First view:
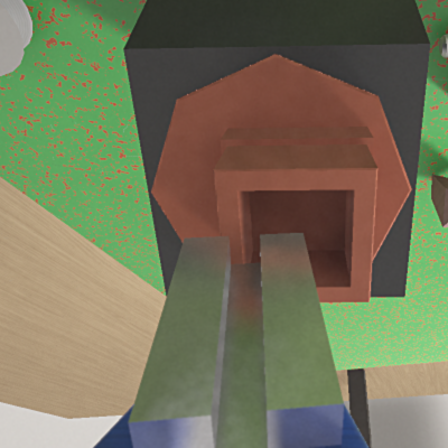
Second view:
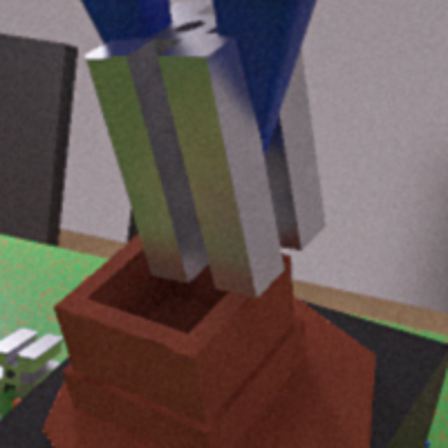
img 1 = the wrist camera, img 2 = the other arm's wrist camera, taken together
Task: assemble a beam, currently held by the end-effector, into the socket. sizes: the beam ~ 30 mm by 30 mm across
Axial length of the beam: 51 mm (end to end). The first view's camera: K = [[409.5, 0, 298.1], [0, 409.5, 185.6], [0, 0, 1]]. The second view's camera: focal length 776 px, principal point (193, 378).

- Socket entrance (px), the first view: (296, 241)
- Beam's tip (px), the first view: (246, 284)
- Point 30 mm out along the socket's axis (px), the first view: (293, 315)
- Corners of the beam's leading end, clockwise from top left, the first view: (184, 238), (303, 232), (301, 325), (195, 332)
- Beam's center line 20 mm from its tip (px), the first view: (246, 337)
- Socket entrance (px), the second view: (172, 279)
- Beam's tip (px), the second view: (238, 250)
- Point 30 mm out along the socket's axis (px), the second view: (152, 167)
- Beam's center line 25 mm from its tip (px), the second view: (216, 151)
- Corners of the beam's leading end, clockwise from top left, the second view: (151, 274), (223, 211), (326, 226), (257, 297)
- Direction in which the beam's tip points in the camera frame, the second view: [0.22, 0.76, 0.62]
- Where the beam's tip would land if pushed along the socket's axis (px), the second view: (240, 272)
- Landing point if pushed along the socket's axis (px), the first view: (249, 271)

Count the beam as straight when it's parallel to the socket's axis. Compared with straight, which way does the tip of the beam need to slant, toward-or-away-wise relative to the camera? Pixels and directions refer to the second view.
Away from the camera

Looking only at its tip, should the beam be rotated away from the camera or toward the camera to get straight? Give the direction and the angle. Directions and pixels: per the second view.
Away from the camera, 4°

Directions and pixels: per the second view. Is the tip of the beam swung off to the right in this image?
Yes.

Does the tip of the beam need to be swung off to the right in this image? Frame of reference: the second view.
No.

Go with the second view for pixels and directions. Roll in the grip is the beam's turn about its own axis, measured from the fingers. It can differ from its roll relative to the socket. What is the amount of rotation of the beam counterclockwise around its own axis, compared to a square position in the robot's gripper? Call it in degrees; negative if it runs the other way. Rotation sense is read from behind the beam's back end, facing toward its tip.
-1

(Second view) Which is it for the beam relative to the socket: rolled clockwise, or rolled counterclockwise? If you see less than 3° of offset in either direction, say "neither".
neither
